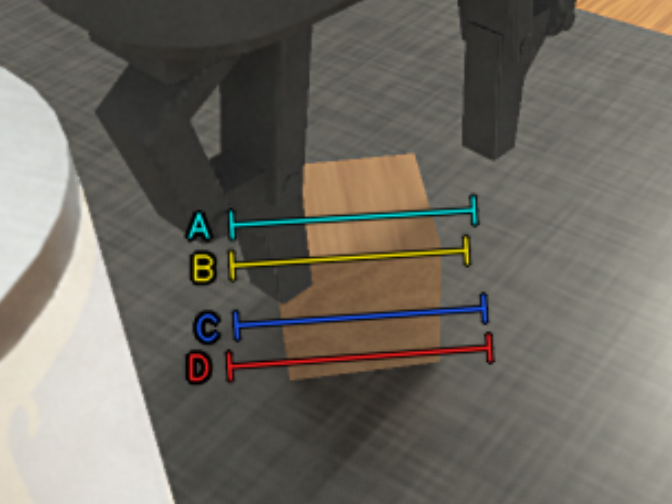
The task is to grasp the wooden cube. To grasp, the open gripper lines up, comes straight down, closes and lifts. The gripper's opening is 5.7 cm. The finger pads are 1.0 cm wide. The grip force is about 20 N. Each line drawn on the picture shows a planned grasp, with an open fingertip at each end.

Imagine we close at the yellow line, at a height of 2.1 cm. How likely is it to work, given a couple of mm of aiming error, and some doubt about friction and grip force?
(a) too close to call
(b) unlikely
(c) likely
c
